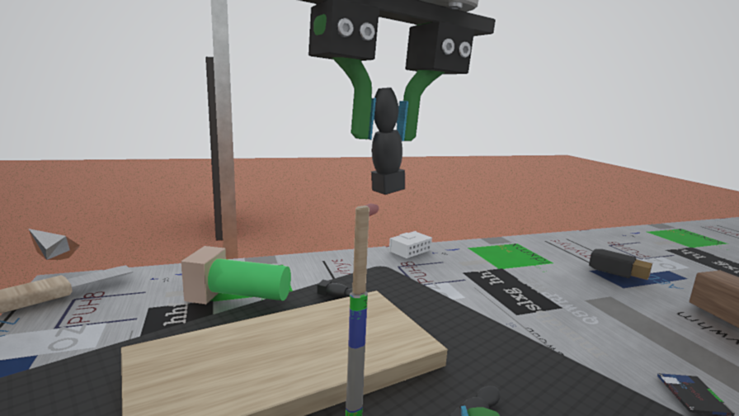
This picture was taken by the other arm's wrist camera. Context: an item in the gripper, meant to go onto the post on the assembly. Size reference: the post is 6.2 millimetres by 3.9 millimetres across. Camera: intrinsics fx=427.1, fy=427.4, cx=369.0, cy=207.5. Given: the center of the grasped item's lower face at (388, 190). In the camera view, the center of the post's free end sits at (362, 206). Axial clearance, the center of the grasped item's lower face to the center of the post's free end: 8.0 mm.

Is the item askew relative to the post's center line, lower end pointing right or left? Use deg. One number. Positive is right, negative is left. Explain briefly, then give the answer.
Lower end at (388, 190)
30 mm back along its center line: (385, 115)
If it were straight, that would be at (393, 114)
The difference has a component of 7.3 px left
At about 2.59 px/mm, that's 7.3 / 2.59 = 2.8 mm
Its top leans asin(2.8 / 30) = 5° that way, so its lower end points right
Final answer: +5
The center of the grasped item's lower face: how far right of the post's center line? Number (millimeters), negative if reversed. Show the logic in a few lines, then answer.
Lower end at (388, 190), post at (362, 206)
Gap along the axis ≈ 8.0 mm
Pushed straight on, it lands at (387, 208)
Its miss has a component of 25.1 px right
Scale that way ≈ 2.41 px/mm
Offset = 25.1 / 2.41 = 10.4 mm
Final answer: +10.4
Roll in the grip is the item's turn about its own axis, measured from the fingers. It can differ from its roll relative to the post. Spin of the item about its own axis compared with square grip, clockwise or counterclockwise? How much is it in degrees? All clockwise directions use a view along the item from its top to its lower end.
Counterclockwise, 9°
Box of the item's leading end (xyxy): [371, 185, 406, 195]
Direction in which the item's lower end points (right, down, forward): [0.05, 0.94, 0.33]
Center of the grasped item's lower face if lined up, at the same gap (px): (363, 188)
